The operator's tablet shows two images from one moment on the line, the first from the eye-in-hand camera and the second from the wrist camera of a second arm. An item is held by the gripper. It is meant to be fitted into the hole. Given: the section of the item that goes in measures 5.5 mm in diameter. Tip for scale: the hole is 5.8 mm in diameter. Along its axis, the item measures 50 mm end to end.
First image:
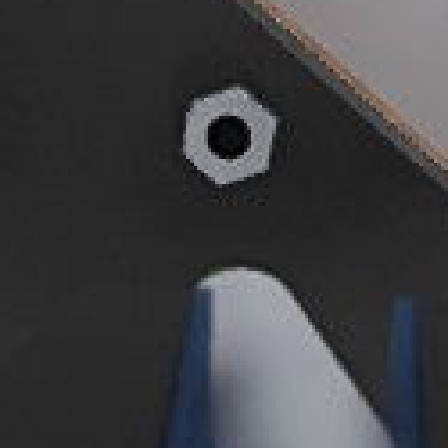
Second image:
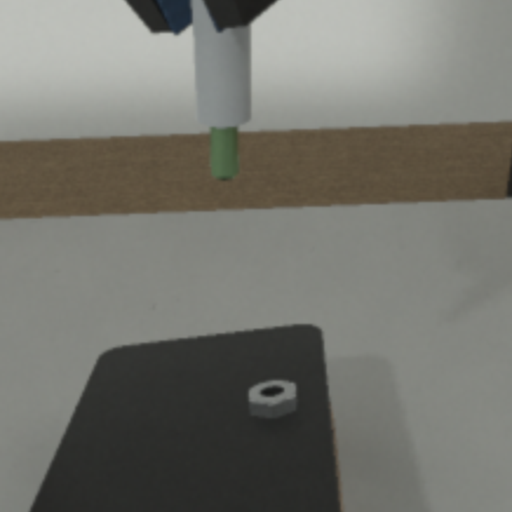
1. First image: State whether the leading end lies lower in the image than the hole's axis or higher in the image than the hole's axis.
lower

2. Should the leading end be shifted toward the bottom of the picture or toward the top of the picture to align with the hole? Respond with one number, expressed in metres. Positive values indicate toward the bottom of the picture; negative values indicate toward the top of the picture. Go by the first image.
-0.007

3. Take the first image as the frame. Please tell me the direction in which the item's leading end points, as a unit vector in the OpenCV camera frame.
[-0.18, -0.05, 0.98]

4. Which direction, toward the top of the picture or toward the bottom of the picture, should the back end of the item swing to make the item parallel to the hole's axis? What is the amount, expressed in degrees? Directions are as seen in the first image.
0°

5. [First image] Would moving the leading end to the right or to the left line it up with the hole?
left

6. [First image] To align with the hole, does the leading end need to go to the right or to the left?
left

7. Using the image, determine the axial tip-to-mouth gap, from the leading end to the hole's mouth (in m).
0.051

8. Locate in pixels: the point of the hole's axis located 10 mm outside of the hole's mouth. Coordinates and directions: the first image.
(222, 149)

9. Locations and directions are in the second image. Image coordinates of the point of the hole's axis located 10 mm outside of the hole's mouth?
(266, 351)

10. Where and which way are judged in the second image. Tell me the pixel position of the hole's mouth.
(272, 391)

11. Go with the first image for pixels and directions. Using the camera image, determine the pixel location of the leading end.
(222, 295)

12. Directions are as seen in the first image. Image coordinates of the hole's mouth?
(228, 137)

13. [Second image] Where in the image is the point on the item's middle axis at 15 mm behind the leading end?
(223, 95)

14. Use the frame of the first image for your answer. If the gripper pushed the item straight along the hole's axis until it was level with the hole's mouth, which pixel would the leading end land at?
(254, 192)

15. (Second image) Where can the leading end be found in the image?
(225, 176)

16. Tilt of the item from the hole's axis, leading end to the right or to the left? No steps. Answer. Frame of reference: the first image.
left

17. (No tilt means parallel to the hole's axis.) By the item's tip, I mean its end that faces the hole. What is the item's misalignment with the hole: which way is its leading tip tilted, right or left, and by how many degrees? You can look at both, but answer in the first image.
Left, 12 degrees

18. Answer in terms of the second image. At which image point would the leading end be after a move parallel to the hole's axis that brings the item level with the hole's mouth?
(258, 406)

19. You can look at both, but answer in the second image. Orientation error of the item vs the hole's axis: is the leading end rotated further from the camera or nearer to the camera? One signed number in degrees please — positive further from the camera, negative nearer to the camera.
10
